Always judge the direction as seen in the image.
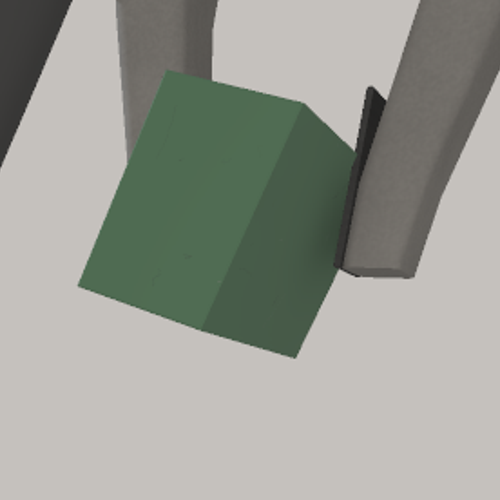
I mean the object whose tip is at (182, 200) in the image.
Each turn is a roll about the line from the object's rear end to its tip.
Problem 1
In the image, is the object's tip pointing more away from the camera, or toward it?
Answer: Toward

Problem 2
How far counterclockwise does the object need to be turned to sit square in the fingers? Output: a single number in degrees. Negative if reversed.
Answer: 16

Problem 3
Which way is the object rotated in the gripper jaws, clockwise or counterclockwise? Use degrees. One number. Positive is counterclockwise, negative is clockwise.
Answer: -16
